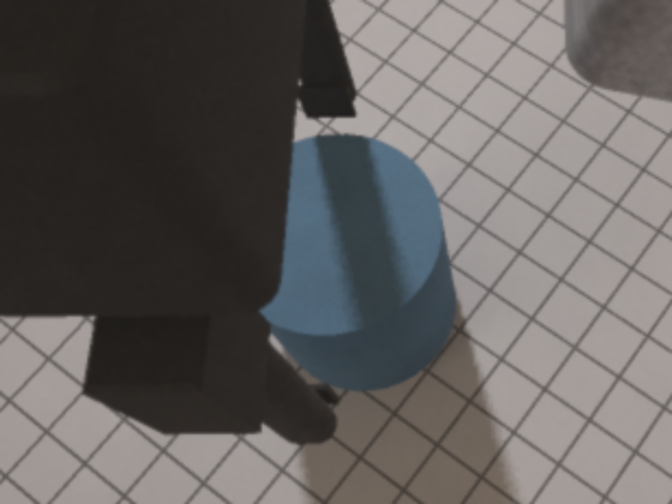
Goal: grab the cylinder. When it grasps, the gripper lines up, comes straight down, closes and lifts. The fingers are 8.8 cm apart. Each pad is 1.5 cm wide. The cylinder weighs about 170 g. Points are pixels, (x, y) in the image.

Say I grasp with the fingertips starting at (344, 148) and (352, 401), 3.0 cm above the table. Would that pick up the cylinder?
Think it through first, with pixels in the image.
Way in: clear.
The fingers overlap it by 3.2 cm from their tips.
Width at the pads: 6.2 cm
Once gripped, the pads press on it head-on.
Weight: about 170 g
Center of mass: (351, 271), 0.2 cm horizontally from the middle of where it's gripped
The pads can hold that.
Answer: Yes.
